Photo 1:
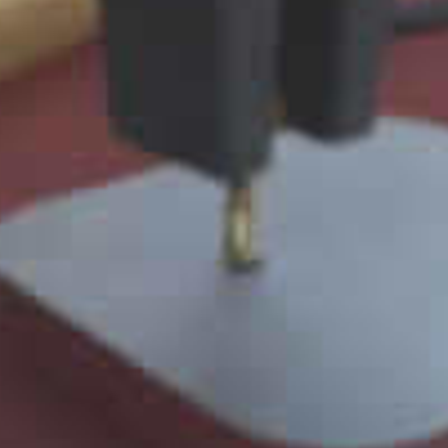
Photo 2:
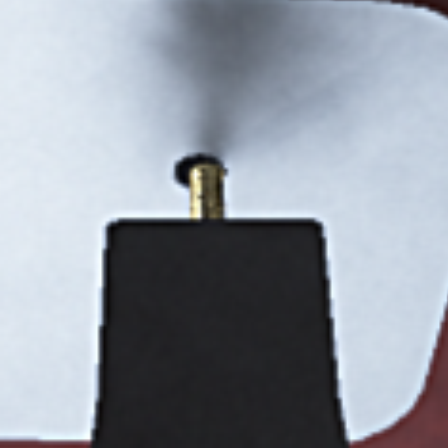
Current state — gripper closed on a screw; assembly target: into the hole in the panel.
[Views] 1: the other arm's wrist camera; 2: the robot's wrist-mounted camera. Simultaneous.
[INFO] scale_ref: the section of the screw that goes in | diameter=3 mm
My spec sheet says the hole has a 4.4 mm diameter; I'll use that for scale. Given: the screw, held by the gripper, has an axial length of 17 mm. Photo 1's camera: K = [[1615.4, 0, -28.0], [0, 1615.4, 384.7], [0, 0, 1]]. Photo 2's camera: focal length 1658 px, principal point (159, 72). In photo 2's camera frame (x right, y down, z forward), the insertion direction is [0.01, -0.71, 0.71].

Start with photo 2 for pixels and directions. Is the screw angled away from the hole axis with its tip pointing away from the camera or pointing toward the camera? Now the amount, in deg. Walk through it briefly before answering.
If it were straight, the screw would be seen about 49° from end-on
It's seen about 49° from end-on
Its rear end leans 49 - 49 = 0°
Answer: 0 deg
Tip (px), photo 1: (238, 259)
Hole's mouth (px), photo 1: (242, 262)
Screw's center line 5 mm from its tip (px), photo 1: (240, 213)
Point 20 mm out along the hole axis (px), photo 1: (251, 68)
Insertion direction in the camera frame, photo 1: [0.04, 0.87, 0.50]
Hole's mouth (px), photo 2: (199, 172)
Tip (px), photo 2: (207, 174)
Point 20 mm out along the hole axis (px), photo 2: (201, 369)
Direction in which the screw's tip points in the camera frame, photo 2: [0.01, -0.71, 0.71]
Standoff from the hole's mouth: 0.2 mm
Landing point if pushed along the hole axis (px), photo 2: (207, 172)
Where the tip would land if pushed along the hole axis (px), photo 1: (238, 260)
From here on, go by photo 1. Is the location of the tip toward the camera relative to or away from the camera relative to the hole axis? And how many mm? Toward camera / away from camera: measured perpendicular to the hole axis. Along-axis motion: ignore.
0.5 mm away
